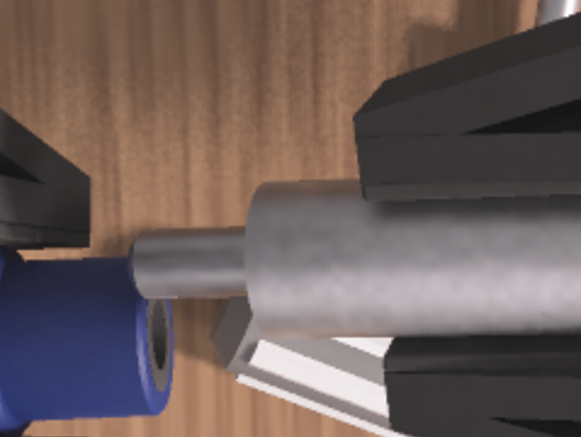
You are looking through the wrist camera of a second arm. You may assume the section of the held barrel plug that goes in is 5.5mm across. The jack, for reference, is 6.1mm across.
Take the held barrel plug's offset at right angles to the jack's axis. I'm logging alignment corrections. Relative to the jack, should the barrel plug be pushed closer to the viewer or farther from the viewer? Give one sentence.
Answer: It should be pushed farther from the viewer.

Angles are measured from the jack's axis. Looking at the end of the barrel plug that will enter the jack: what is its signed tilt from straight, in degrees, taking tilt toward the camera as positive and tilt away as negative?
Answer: -11.1°

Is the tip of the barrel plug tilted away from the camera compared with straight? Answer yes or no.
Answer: yes

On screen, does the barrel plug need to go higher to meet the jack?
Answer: No

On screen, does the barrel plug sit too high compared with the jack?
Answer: Yes

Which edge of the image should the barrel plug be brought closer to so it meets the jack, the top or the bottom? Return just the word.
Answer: bottom
